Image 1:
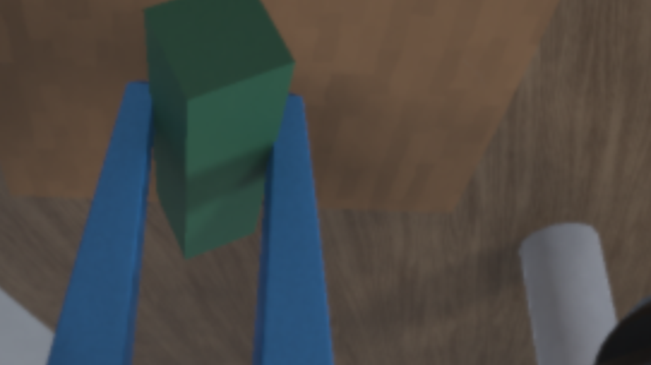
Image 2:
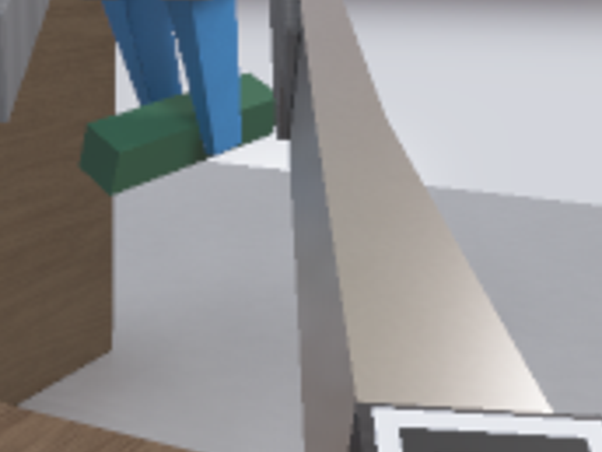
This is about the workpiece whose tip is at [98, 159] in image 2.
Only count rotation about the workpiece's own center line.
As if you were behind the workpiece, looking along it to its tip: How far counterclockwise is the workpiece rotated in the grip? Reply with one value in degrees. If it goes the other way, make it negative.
28
